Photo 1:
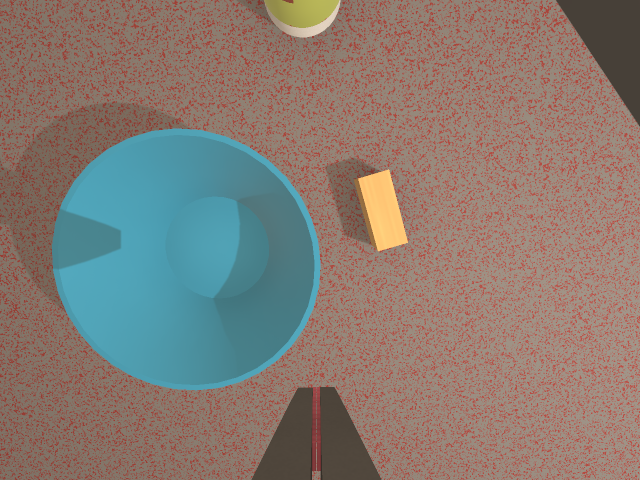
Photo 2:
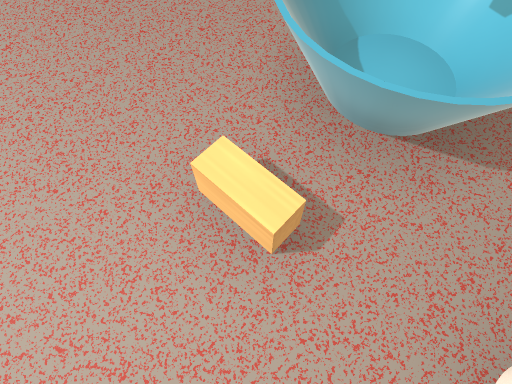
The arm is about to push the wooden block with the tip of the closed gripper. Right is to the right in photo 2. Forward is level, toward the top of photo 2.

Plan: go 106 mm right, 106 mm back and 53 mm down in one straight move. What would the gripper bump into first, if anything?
Nothing
